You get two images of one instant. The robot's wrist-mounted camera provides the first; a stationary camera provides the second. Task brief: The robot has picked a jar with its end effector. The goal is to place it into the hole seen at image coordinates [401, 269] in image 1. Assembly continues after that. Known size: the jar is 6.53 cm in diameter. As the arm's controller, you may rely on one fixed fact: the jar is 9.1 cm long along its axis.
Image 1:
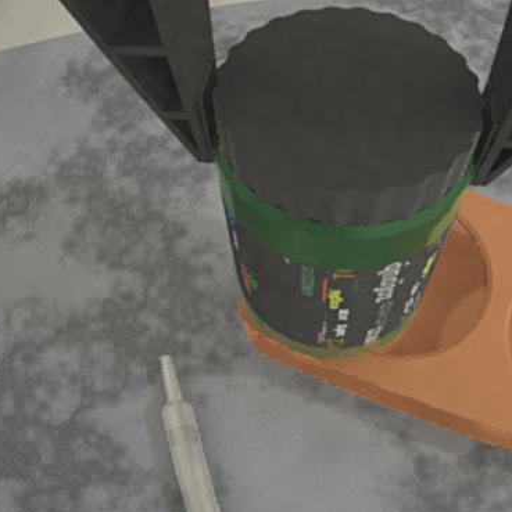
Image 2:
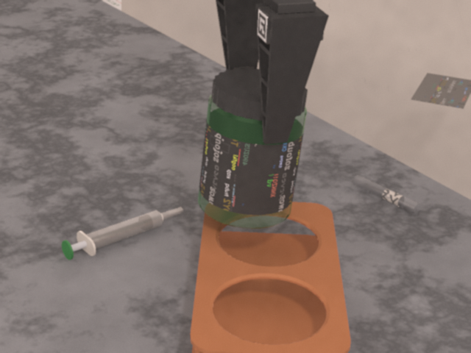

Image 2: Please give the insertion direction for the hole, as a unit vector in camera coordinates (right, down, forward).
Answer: [-0.03, 0.89, 0.46]
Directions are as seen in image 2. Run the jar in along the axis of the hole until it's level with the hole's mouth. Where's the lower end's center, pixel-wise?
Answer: x=243, y=220
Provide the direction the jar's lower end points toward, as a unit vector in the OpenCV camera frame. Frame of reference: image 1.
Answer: [-0.09, 0.59, 0.80]
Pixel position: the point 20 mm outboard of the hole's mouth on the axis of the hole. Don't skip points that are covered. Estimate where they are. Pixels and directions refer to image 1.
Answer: x=410, y=246
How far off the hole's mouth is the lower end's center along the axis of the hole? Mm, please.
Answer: 10.9 mm
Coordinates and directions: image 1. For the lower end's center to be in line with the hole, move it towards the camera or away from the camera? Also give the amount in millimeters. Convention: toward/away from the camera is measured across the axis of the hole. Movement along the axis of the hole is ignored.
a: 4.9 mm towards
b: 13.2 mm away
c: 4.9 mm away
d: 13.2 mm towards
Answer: b
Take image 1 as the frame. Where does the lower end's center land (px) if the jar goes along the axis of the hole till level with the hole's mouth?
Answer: x=330, y=286
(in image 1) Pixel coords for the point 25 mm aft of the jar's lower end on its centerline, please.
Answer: x=334, y=237
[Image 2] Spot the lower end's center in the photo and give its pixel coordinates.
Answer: x=244, y=206
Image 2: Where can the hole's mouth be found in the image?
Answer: x=268, y=237
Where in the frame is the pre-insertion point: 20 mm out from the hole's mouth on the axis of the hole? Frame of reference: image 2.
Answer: x=270, y=211
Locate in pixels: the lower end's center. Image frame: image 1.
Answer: x=331, y=274
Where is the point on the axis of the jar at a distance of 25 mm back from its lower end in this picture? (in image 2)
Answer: x=248, y=174
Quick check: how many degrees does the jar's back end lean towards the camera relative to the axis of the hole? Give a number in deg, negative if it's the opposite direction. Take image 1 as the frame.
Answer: -5
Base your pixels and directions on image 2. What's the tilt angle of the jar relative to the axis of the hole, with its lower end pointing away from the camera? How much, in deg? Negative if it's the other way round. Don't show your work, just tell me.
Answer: -1
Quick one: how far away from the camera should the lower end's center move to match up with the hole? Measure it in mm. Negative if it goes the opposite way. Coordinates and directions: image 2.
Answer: -21.9
